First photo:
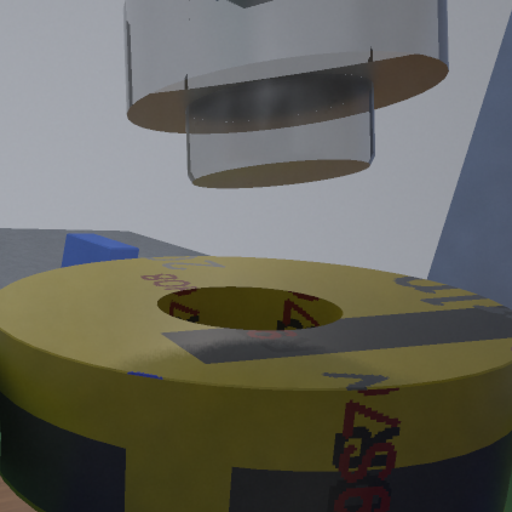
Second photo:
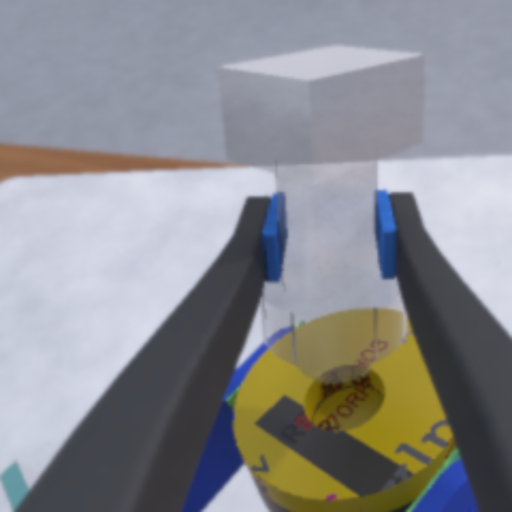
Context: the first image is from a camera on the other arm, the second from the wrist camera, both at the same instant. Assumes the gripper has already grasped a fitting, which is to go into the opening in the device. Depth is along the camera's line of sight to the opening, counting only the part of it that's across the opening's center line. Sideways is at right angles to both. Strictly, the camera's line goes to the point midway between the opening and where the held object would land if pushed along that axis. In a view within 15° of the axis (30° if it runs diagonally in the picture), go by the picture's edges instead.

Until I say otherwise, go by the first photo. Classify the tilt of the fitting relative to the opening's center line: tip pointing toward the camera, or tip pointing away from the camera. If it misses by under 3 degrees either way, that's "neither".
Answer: toward
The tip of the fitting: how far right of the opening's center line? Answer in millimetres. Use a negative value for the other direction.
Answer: 2
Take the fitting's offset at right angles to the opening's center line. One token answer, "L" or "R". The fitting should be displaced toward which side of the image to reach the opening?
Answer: L
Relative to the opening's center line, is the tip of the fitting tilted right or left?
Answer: right
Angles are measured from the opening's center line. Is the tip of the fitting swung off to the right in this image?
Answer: Yes.
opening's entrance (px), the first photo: [246, 306]
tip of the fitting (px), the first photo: [277, 175]
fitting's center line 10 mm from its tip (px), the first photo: [274, 70]
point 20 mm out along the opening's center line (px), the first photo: [261, 99]
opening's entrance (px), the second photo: [344, 396]
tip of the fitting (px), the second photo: [335, 357]
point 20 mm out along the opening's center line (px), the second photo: [322, 325]
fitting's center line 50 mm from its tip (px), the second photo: [326, 108]
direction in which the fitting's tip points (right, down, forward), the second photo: [0.03, 0.93, 0.36]
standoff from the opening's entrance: 13 mm
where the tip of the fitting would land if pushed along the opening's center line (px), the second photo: [349, 401]
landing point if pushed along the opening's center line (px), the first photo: [266, 306]
